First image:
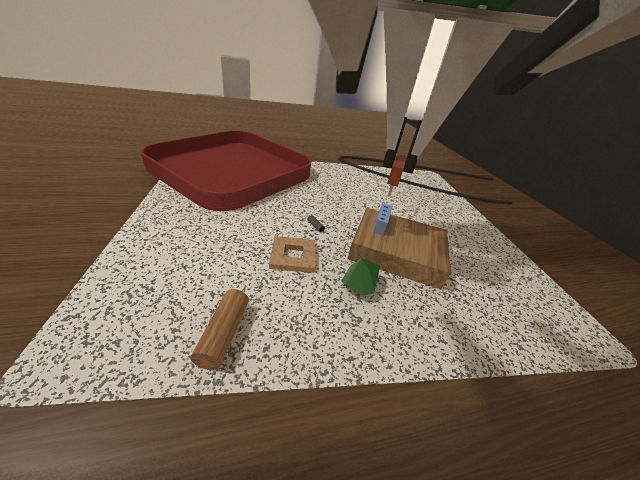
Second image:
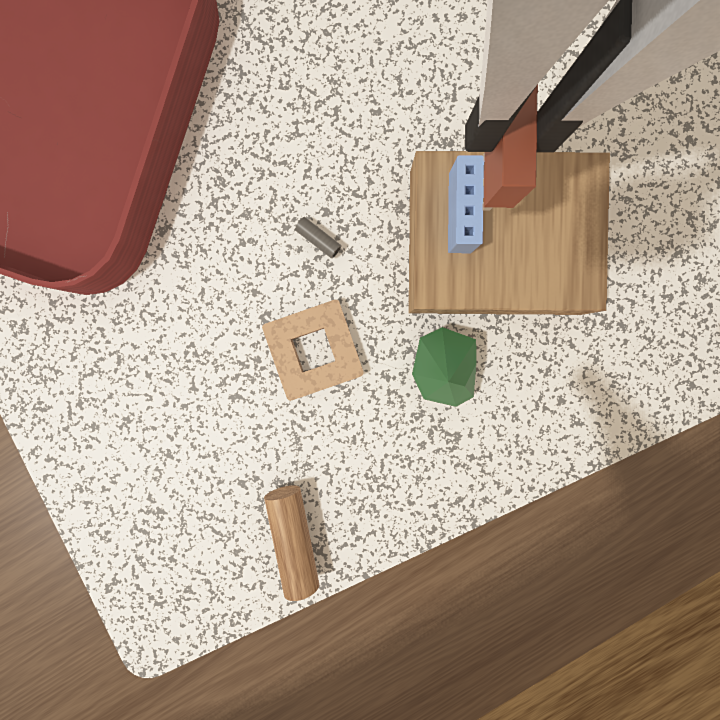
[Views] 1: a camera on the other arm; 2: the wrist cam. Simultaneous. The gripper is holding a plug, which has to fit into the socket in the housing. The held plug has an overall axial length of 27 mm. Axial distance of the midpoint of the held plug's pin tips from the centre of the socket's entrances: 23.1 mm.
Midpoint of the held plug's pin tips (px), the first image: (390, 189)
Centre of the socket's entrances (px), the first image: (384, 212)
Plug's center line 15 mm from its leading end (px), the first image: (395, 173)
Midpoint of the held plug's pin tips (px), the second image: (486, 170)
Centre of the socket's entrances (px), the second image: (469, 199)
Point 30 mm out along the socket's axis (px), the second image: (497, 162)
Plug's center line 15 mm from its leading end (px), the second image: (503, 146)
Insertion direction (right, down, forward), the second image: [0.00, -0.02, 1.00]
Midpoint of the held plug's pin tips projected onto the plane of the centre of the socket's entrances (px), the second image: (467, 198)
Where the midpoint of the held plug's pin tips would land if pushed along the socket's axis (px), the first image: (383, 211)

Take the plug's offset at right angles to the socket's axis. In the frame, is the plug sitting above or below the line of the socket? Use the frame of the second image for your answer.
Above
